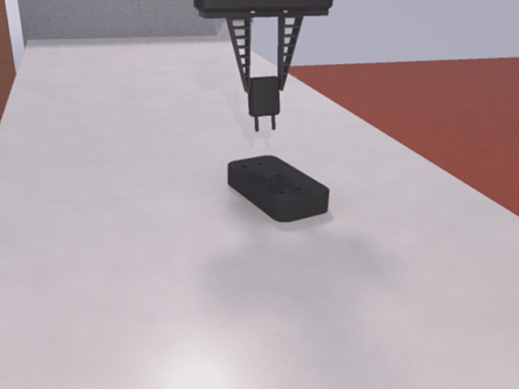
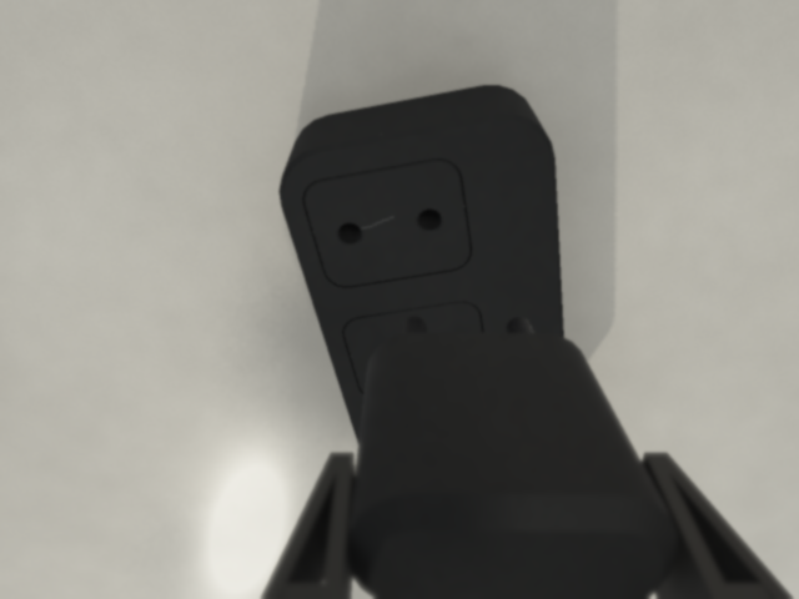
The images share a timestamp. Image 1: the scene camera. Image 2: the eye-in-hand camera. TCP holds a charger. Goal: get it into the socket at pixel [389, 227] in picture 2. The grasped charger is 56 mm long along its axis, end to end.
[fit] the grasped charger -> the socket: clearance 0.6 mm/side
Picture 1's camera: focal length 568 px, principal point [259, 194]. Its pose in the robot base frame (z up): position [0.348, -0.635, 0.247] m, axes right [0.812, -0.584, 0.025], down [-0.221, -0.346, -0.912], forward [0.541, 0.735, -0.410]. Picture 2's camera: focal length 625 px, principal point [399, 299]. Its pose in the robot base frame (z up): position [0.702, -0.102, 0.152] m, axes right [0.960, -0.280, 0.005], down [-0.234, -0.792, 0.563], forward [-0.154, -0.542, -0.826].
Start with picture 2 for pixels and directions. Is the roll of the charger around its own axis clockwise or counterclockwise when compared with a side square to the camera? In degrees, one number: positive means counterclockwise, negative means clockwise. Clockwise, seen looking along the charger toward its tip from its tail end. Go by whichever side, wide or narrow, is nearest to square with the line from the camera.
-13
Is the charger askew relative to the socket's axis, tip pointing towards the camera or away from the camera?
Away
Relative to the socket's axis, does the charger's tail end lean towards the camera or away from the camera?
Towards
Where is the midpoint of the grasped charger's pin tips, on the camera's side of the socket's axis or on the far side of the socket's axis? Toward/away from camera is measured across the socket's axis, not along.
Far side
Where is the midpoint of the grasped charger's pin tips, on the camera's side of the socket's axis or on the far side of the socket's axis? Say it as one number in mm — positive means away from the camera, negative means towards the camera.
2
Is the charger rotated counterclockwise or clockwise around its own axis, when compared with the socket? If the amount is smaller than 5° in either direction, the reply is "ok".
Clockwise
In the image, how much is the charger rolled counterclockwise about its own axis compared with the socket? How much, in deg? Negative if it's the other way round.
-11
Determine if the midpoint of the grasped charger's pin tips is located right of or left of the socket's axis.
Right
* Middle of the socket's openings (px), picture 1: [251, 165]
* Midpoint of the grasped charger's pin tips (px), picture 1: [265, 130]
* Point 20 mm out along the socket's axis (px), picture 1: [252, 147]
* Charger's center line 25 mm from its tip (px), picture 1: [264, 107]
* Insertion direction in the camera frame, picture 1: [-0.02, 0.91, 0.41]
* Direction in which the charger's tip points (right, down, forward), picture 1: [0.05, 0.97, 0.25]
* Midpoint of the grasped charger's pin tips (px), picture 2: [466, 326]
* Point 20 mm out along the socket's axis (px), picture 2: [388, 272]
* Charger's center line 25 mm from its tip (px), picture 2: [480, 401]
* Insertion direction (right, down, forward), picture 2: [-0.01, -0.56, 0.83]
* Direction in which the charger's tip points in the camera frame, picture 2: [0.01, -0.40, 0.92]
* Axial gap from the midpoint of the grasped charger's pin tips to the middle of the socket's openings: 38 mm
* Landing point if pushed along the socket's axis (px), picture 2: [450, 228]
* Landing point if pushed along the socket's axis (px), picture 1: [264, 163]
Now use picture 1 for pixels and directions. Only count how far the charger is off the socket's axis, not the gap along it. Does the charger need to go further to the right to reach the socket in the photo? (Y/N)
N
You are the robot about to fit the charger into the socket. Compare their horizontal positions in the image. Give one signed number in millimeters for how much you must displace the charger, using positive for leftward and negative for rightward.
+14 mm
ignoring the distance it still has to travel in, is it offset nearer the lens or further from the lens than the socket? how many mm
further from the lens, 4 mm
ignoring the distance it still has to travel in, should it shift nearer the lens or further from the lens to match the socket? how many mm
nearer the lens, 4 mm
